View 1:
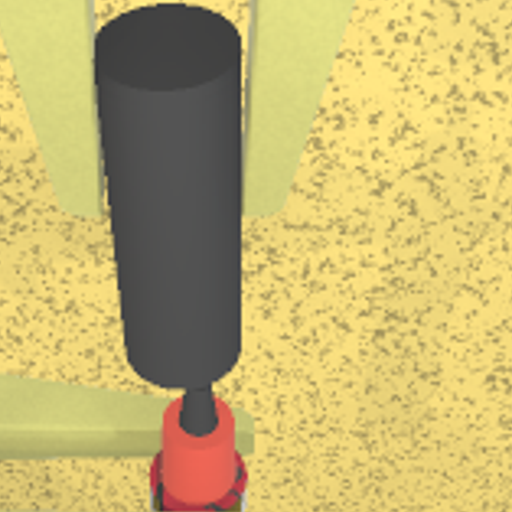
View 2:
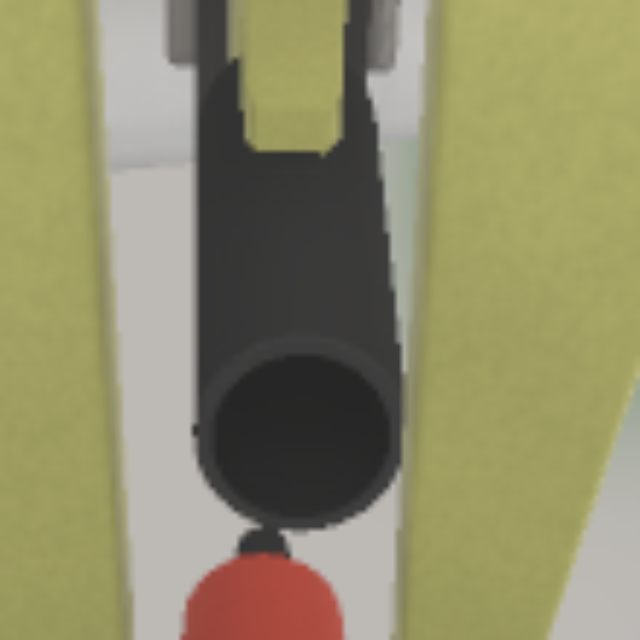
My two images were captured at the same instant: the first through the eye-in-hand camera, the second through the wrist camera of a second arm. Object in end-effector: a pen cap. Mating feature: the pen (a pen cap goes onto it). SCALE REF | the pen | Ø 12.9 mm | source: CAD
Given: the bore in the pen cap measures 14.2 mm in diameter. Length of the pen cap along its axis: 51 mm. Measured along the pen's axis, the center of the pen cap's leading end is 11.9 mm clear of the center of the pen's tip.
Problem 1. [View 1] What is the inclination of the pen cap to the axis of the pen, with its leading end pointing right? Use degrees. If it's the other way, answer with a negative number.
+2
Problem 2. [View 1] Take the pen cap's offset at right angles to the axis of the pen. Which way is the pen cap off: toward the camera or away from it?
Toward the camera, 3 mm.
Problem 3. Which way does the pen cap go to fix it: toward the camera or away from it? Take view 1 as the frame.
Away from the camera, 3 mm.
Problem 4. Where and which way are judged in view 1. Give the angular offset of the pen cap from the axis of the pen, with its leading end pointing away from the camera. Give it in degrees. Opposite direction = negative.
-1
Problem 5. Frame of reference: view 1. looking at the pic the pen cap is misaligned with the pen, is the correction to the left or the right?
to the right
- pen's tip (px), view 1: (198, 382)
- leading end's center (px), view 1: (183, 346)
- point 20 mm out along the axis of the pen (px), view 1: (198, 293)
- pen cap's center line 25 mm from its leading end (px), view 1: (176, 218)
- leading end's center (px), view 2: (301, 439)
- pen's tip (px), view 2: (263, 548)
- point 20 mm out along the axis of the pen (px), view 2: (263, 411)
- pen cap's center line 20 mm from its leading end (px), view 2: (294, 308)
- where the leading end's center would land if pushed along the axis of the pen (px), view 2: (302, 522)
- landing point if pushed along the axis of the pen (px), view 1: (183, 397)
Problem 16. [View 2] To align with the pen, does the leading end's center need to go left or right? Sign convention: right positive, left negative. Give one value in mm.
-3
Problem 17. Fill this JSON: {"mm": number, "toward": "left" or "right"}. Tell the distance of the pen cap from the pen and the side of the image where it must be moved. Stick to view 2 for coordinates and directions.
{"mm": 3, "toward": "left"}
